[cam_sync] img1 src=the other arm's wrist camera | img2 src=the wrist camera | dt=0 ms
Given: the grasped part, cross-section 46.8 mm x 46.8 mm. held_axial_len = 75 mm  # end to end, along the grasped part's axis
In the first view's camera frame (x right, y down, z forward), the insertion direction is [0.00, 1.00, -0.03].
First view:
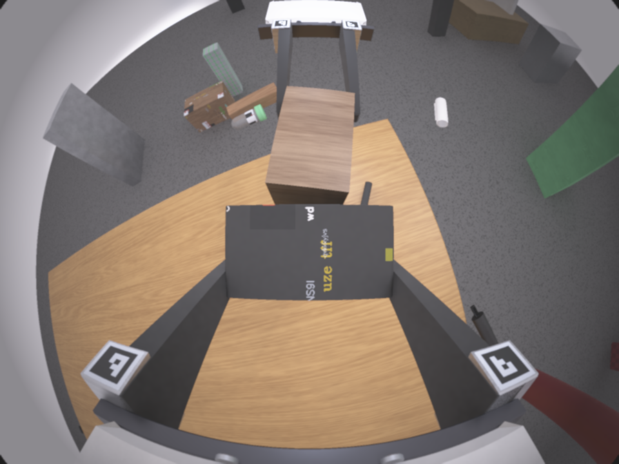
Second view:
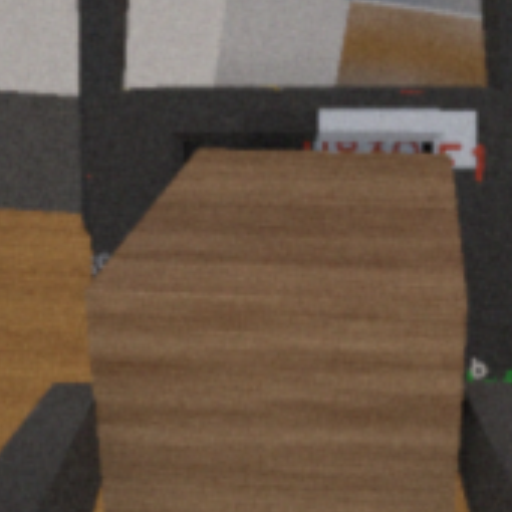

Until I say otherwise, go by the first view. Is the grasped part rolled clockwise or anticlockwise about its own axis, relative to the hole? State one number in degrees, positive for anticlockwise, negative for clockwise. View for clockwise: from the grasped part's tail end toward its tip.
0
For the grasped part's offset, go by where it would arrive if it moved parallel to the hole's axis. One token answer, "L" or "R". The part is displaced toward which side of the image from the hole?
L
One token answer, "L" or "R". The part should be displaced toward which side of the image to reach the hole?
R
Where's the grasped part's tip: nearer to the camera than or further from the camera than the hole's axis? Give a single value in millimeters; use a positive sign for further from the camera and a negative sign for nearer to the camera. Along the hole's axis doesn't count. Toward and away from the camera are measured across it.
-1
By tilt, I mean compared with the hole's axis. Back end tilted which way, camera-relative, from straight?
Away from the camera.
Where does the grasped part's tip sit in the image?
(306, 200)
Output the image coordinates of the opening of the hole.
(310, 212)
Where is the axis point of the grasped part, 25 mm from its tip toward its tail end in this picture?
(311, 165)
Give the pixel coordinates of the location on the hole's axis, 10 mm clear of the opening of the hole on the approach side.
(310, 196)
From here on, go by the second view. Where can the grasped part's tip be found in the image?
(323, 270)
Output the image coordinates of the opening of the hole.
(308, 266)
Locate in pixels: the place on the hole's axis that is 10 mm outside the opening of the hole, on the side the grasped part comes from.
(310, 276)
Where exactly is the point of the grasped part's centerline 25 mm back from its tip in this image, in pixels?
(311, 320)
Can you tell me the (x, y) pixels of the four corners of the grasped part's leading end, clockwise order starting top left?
(198, 149), (450, 153), (441, 385), (207, 377)
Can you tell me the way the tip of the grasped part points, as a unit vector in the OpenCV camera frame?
[0.13, -0.31, 0.94]
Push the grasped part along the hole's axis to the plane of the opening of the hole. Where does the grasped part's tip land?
(322, 263)
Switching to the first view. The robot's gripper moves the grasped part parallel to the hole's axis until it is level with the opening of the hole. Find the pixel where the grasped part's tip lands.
(306, 212)
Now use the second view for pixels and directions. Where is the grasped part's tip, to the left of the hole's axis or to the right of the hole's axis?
Right
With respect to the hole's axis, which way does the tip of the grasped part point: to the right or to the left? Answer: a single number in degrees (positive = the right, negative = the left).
7
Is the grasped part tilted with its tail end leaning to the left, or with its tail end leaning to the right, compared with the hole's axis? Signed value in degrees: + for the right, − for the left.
-7
